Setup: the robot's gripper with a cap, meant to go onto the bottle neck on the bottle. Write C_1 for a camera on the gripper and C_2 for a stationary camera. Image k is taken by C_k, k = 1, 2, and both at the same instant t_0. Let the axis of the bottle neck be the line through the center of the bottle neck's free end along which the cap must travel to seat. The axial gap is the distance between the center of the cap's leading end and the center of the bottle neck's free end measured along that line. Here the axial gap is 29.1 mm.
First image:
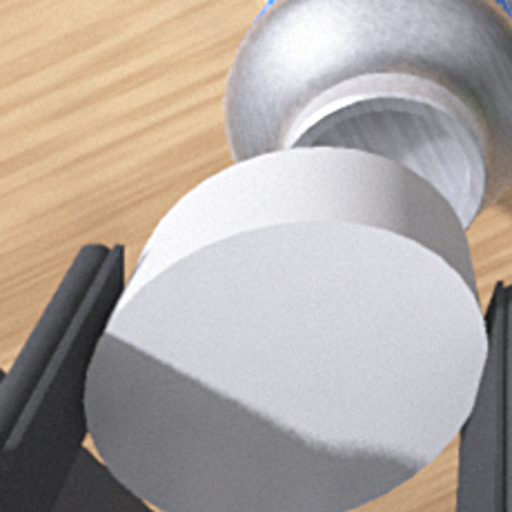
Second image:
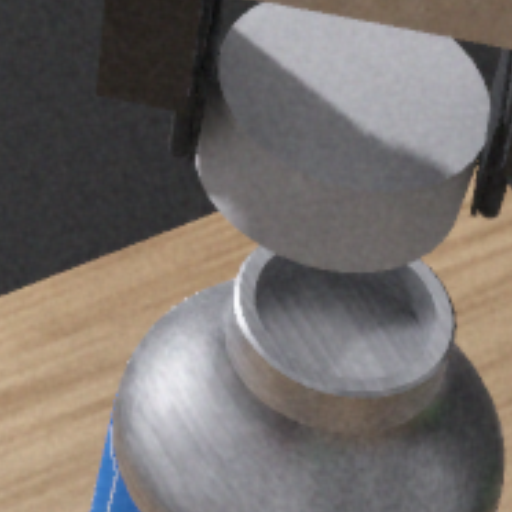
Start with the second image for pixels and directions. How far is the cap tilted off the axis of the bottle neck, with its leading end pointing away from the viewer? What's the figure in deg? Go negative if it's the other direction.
-1
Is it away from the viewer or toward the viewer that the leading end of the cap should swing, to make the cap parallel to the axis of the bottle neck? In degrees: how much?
1 degree away
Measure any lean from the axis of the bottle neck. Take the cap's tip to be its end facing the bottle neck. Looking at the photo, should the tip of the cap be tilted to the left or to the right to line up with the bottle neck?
To the right.
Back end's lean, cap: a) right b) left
a
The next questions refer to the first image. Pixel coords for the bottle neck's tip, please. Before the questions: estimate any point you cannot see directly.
[385, 186]
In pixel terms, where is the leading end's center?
[314, 285]
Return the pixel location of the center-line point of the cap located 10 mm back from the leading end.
[308, 334]
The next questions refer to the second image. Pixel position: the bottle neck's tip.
[345, 306]
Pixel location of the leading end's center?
[327, 170]
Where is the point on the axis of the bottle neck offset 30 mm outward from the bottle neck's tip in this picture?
[381, 179]
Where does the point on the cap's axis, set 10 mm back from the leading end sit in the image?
[342, 125]
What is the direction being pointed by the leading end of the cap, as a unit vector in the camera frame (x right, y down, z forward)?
[-0.15, 0.73, 0.66]
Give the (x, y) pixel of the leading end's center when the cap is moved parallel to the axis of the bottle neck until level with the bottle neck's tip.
[294, 293]
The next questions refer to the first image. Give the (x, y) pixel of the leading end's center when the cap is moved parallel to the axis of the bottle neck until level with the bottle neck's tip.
[336, 180]
